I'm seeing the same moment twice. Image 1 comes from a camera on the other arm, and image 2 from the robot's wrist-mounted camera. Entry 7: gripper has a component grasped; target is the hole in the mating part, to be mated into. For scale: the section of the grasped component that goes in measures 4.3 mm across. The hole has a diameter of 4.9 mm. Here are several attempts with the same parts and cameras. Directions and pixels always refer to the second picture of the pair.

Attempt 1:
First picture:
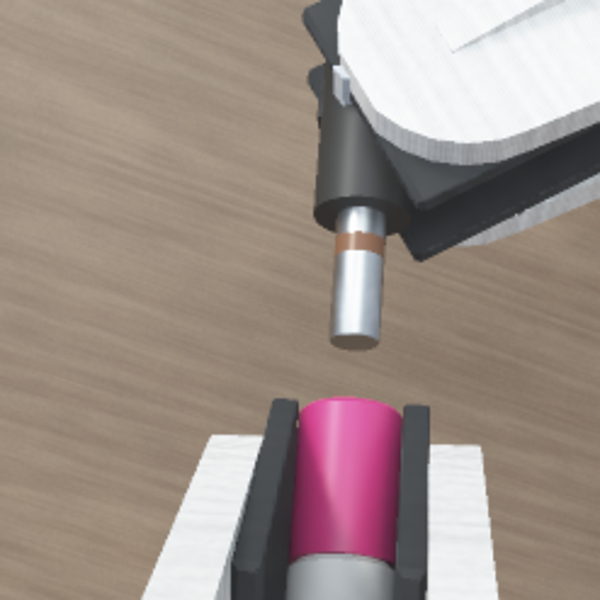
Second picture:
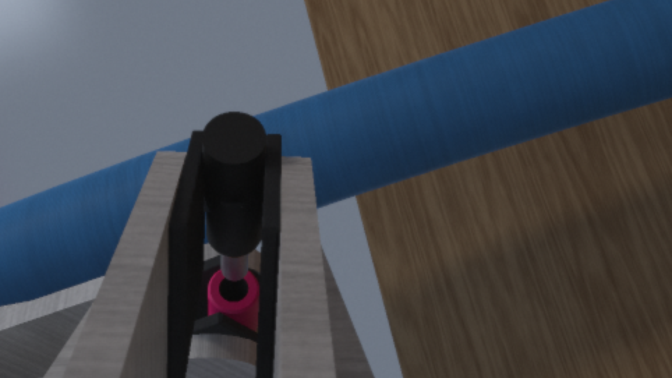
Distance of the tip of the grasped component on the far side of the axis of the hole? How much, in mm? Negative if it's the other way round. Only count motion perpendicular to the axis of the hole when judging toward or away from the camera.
+0.1

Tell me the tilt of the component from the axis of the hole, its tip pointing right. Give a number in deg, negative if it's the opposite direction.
0

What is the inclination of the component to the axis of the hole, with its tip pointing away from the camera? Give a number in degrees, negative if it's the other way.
0

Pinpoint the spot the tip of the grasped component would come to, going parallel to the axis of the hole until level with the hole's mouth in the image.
(234, 287)

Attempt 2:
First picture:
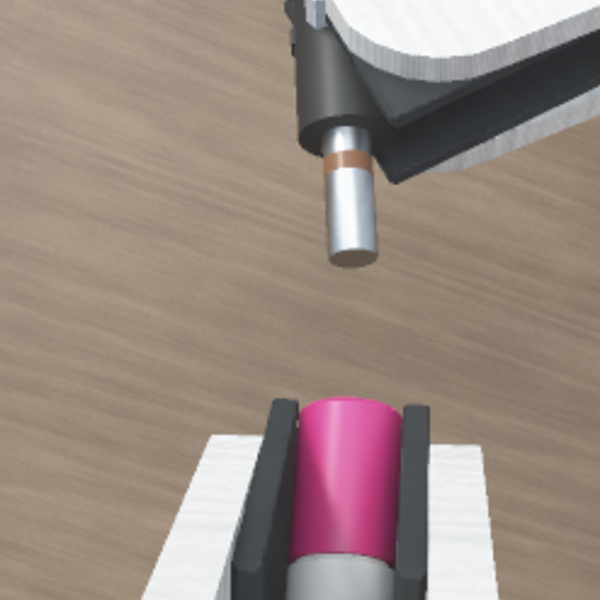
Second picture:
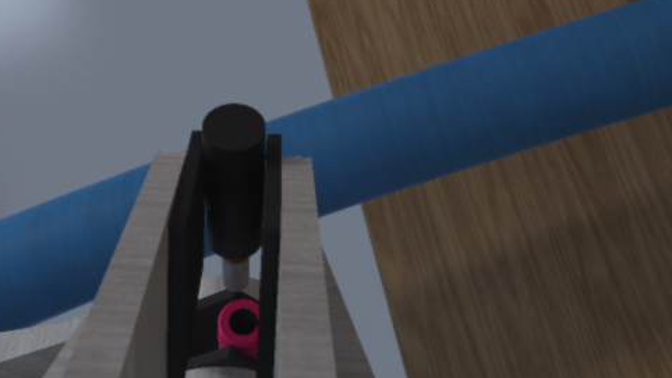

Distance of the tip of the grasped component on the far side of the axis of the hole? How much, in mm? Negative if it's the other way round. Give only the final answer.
+0.7

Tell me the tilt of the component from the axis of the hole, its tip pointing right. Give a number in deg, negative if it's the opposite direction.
0

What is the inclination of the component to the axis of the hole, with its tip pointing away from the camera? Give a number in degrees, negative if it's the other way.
-6

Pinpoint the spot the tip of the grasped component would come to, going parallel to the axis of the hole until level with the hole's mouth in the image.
(236, 318)

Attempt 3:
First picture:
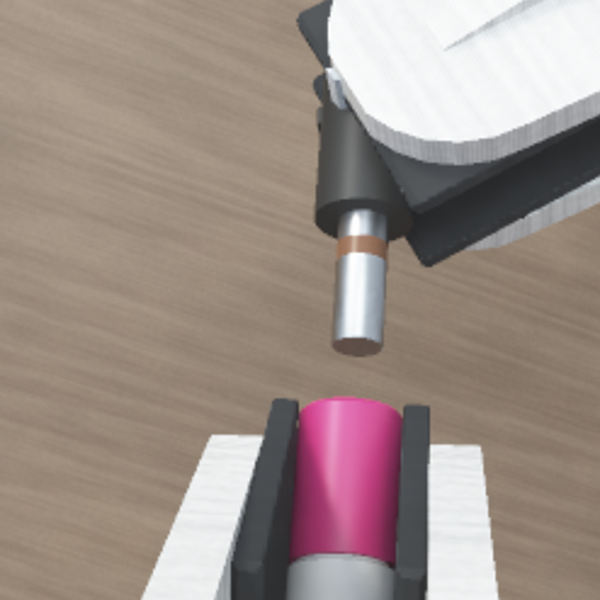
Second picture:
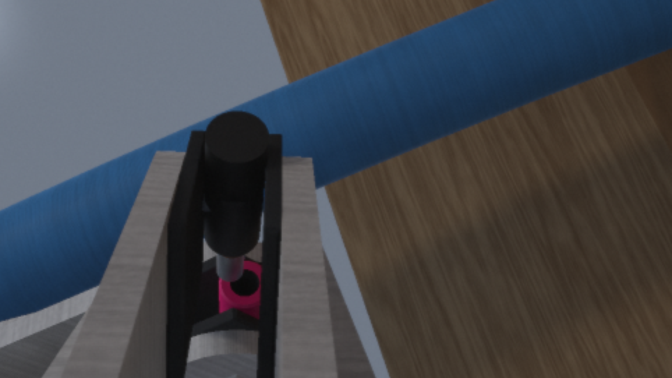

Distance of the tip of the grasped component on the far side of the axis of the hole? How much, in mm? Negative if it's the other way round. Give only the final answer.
-0.3

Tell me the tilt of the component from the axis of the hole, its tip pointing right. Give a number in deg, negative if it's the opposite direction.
-2

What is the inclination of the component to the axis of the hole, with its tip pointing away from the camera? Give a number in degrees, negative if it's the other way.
0

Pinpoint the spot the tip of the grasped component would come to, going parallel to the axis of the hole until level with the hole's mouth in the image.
(230, 284)

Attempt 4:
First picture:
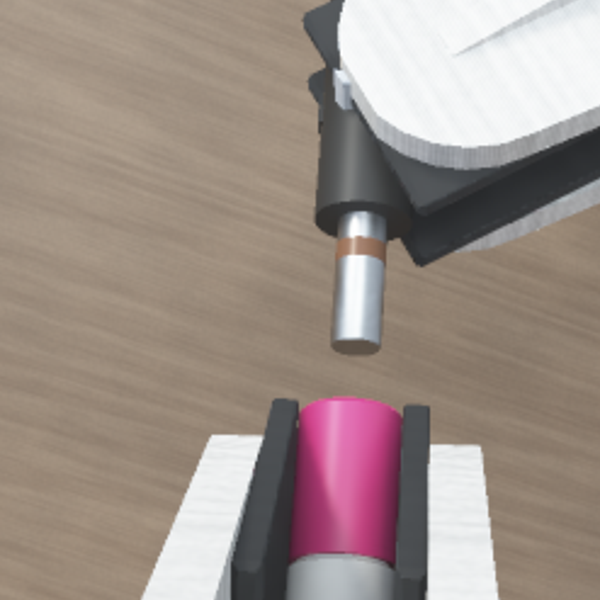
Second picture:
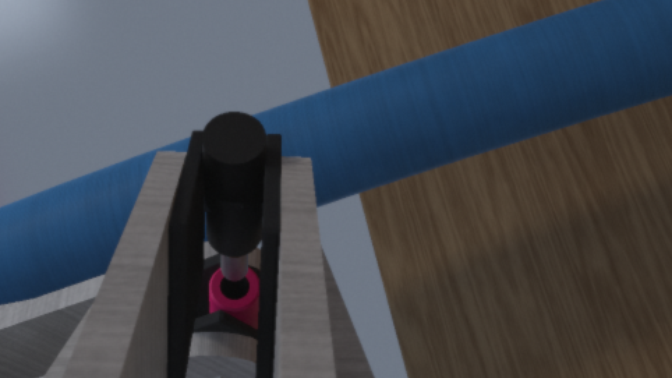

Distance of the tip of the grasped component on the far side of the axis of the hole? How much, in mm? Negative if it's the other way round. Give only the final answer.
0.0

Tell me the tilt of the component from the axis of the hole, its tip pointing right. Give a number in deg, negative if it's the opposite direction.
0

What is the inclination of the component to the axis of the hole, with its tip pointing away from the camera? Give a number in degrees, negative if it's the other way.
0

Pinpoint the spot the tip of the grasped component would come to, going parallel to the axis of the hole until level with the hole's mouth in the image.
(234, 286)

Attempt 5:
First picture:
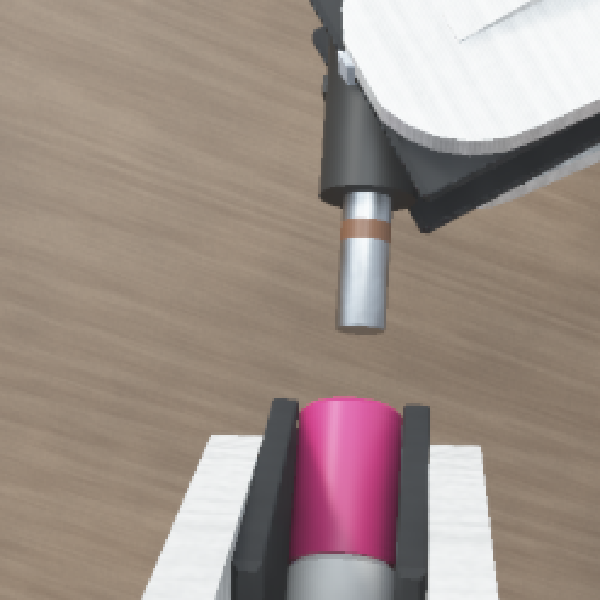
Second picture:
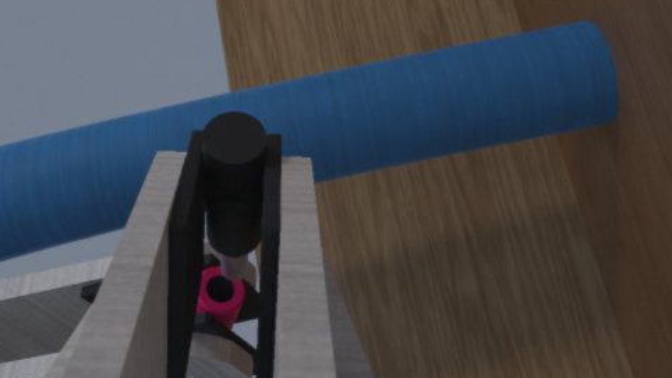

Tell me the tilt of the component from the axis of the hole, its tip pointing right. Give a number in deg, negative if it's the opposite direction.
+10

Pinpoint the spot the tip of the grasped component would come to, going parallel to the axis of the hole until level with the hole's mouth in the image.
(226, 291)
